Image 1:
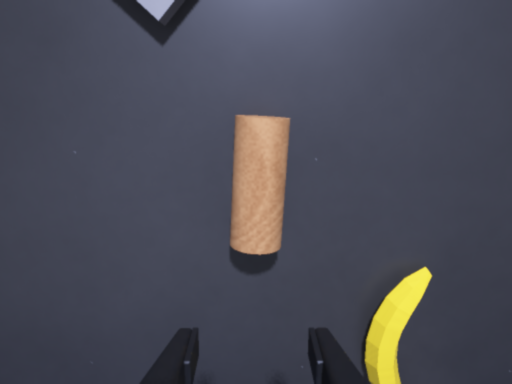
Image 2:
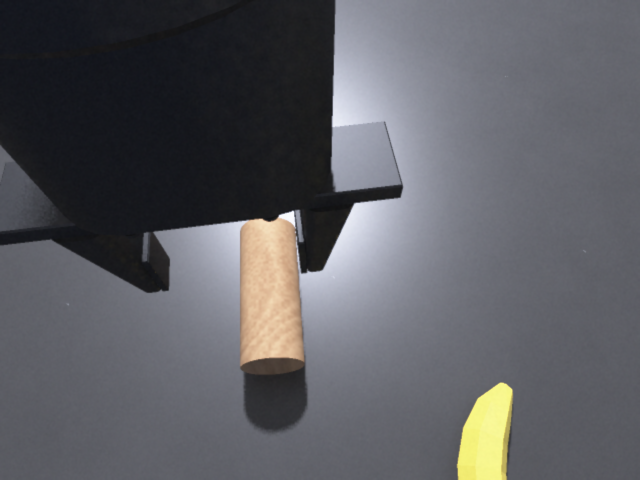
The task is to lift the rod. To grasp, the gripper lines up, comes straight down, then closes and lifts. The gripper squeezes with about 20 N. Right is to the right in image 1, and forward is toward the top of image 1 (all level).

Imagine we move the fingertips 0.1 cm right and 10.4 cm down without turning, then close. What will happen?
The fingers miss it, and close on air.

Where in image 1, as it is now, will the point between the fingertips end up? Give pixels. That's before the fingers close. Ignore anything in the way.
(254, 249)

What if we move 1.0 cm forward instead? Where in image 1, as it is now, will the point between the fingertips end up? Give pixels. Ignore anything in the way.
(253, 319)

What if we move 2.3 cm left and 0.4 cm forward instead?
(200, 333)

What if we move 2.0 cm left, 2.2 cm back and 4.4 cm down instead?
(216, 327)

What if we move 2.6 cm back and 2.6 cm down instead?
(253, 353)
